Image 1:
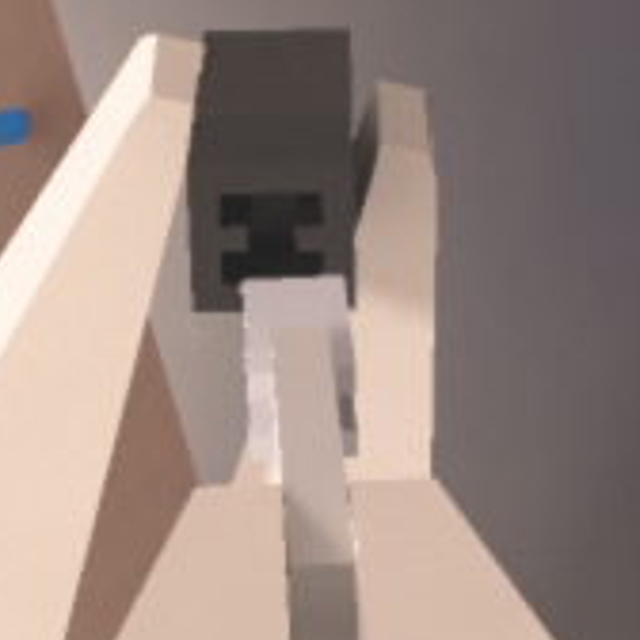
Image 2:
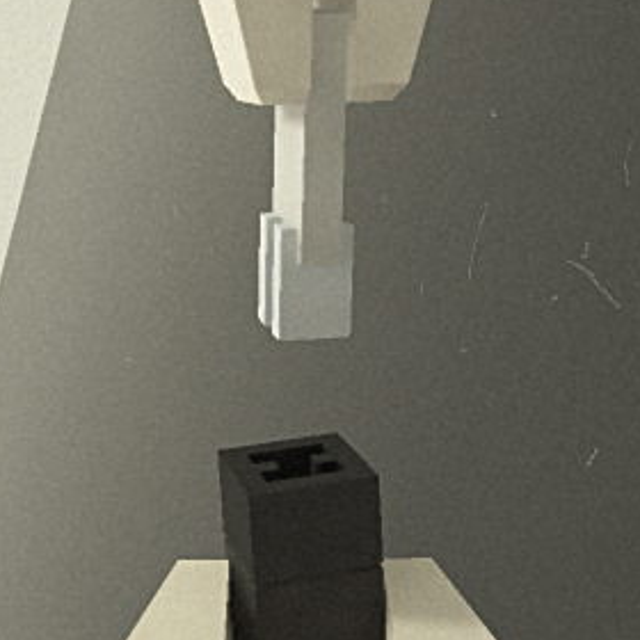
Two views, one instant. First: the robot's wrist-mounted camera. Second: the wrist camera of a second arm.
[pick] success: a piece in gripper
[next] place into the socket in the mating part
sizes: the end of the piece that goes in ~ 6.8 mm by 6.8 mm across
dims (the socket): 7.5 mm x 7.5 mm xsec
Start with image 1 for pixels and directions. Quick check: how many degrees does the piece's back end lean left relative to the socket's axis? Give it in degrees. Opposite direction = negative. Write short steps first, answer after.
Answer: Tip at [294, 318]
20 mm back along its center line: [313, 519]
If it were straight, that would be at [288, 504]
The difference has a component of 25.5 px right
At about 17.1 px/mm, that's 25.5 / 17.1 = 1.5 mm
Its back end leans asin(1.5 / 20) = 4° that way, so its tip points left
Answer: -4

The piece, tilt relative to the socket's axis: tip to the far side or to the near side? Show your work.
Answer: Tip at [294, 318]
20 mm back along its center line: [313, 519]
If it were straight, that would be at [288, 504]
The difference has a component of 13.8 px to the far side
At about 14.39 px/mm, that's 13.8 / 14.39 = 1.0 mm
Its back end leans asin(1.0 / 20) = 3° that way, so its tip points to the near side
Answer: near side

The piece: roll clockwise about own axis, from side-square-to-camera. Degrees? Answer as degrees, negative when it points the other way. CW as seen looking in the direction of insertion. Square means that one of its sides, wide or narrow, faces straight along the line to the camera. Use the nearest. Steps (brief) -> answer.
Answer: Across its tip, its midline runs from [244, 321] to [344, 316]
Square to the camera, that would run from [244, 323] to [344, 314]
So it's rolled about 3° clockwise
Answer: 3

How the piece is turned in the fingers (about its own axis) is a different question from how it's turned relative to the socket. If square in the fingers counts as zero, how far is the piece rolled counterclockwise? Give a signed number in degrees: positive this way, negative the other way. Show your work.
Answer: Across its tip, its midline runs from [244, 321] to [344, 316]
Square in the fingers, that would run from [244, 321] to [344, 316]
So it's rolled about 0°
Answer: 0

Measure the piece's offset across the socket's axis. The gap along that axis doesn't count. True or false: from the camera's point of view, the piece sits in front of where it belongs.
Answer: True

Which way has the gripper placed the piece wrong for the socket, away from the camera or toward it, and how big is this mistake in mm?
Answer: Toward the camera, 1.1 mm.

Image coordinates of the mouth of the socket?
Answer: [271, 239]

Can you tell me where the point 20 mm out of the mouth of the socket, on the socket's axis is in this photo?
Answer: [263, 397]

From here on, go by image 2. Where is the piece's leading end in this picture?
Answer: [303, 328]

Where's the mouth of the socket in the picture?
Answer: [295, 462]

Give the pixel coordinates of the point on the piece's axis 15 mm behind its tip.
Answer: [307, 168]

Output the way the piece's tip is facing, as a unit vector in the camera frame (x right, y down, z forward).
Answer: [-0.01, 0.98, 0.20]

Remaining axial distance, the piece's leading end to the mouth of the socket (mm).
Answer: 12.3 mm

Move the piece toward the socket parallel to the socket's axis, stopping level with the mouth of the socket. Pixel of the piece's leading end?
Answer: [311, 455]

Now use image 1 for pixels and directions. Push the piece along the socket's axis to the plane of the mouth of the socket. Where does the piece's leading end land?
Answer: [296, 226]
